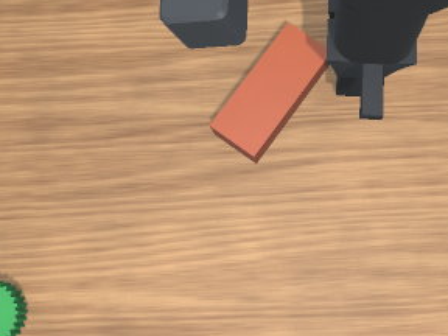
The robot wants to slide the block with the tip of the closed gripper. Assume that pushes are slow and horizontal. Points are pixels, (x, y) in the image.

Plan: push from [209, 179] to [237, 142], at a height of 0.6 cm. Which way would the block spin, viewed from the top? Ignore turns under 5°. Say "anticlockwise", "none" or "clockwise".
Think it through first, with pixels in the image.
In the image, it goes mostly up.
The center of mass is at [272, 93].
The push's line passes through the center of mass.
Pushing up, through the center of mass, slides it with almost no turn.
Answer: none
